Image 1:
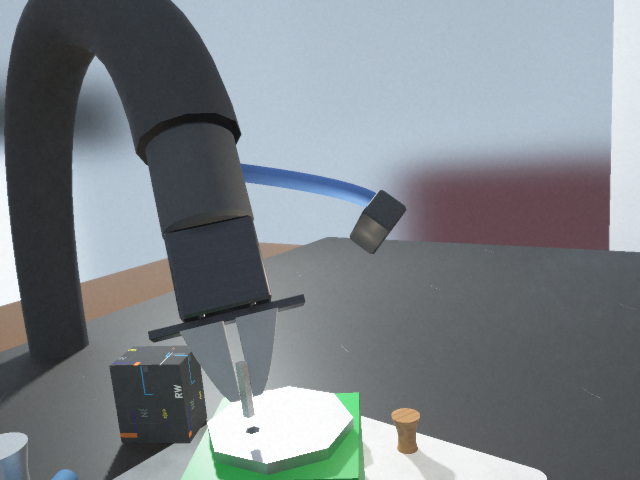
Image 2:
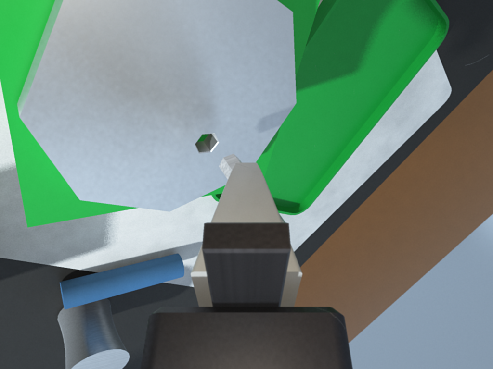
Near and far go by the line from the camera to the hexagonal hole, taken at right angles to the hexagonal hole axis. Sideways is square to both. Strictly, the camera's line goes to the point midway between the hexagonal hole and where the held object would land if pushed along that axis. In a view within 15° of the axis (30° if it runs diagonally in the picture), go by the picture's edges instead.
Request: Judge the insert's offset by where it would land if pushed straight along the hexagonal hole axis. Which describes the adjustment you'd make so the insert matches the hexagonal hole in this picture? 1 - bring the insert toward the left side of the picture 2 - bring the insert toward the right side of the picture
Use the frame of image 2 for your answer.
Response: 1

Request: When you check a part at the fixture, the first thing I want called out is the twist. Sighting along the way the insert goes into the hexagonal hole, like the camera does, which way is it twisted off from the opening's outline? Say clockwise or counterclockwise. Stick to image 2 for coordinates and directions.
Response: counterclockwise

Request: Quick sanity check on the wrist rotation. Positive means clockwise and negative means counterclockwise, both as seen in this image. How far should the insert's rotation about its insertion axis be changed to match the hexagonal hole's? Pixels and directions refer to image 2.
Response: 17°

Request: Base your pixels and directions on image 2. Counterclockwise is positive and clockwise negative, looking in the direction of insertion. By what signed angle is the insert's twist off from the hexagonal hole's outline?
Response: +17°

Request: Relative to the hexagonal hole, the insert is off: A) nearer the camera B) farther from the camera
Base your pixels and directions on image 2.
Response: B

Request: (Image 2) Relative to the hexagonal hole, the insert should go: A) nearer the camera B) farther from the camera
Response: A
